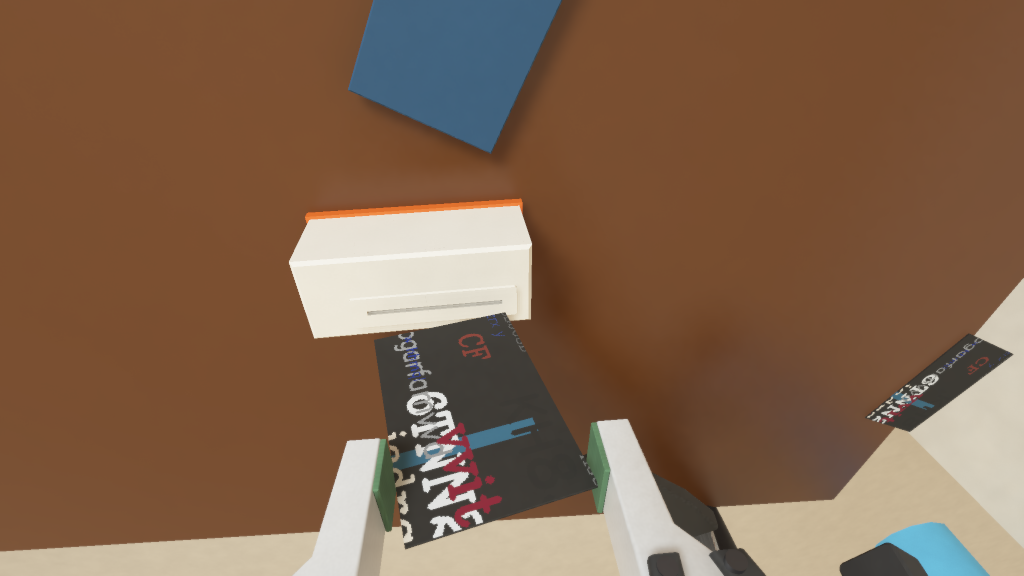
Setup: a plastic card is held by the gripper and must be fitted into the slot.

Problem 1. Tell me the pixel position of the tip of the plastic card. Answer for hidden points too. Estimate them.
(441, 326)
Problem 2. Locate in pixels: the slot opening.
(435, 307)
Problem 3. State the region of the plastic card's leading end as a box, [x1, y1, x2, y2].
[377, 312, 501, 340]
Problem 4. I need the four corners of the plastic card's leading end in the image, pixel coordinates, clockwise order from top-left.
(377, 338), (501, 312), (501, 314), (377, 340)
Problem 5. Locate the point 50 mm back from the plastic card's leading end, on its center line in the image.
(472, 416)
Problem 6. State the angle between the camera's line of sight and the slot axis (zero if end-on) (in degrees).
36.4°
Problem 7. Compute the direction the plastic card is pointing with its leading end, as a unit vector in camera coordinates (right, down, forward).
[-0.31, -0.54, 0.78]
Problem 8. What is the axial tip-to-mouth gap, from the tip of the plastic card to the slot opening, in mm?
6.4 mm
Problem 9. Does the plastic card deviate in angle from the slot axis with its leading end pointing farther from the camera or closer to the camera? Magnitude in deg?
Farther, 1.8°
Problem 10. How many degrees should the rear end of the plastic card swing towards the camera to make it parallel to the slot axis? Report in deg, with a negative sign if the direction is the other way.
-1.8
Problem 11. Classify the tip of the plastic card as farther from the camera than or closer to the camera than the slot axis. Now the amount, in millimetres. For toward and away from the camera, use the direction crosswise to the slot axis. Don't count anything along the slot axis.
Farther, 4.6 mm
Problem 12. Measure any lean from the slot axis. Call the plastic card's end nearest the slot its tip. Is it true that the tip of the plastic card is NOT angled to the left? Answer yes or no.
no
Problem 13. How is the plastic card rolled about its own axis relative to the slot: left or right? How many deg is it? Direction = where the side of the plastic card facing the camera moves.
Left, 0.1°
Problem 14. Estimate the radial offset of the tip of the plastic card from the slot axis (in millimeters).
5.2 mm
